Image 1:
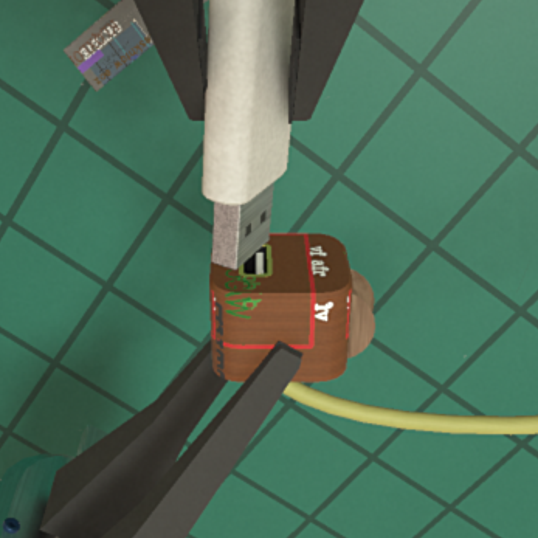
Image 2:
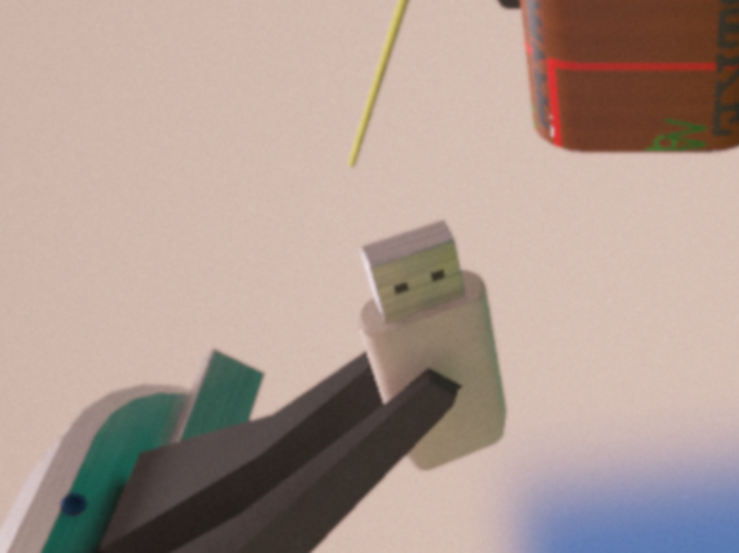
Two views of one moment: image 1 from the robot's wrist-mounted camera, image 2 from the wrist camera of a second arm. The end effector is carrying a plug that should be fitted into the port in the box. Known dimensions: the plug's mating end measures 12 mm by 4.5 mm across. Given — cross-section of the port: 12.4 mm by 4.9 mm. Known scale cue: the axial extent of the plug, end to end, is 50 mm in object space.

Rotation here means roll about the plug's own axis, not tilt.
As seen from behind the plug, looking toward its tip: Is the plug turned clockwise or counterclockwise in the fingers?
Clockwise
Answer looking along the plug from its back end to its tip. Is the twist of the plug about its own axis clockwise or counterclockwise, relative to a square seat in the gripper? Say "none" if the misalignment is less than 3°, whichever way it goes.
Clockwise
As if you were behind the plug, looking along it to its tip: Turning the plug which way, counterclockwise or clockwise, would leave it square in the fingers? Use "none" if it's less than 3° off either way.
Counterclockwise
